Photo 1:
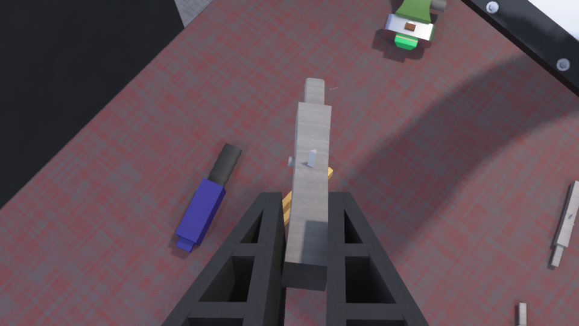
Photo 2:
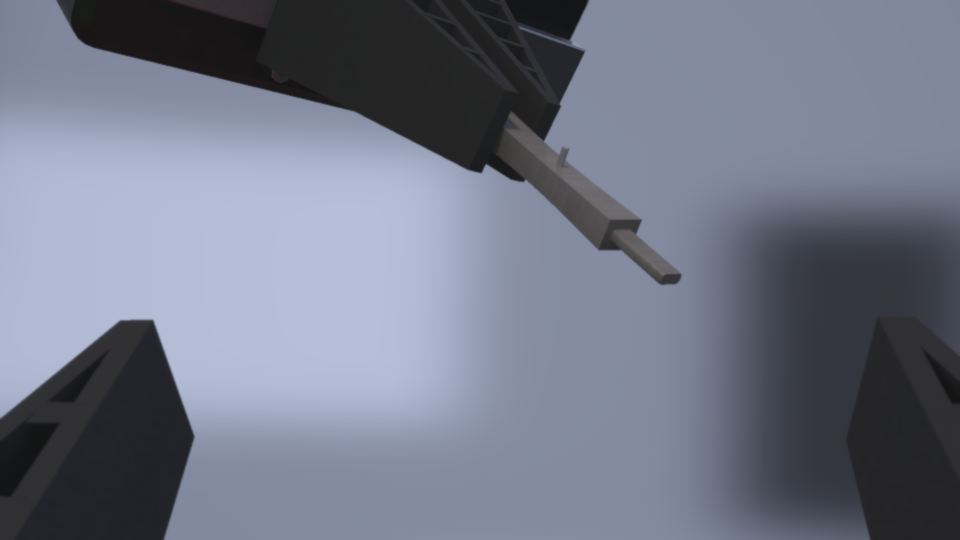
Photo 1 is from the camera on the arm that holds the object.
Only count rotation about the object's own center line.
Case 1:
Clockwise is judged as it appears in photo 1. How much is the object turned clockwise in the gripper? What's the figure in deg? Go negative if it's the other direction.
+9

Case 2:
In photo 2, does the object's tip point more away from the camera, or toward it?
Toward
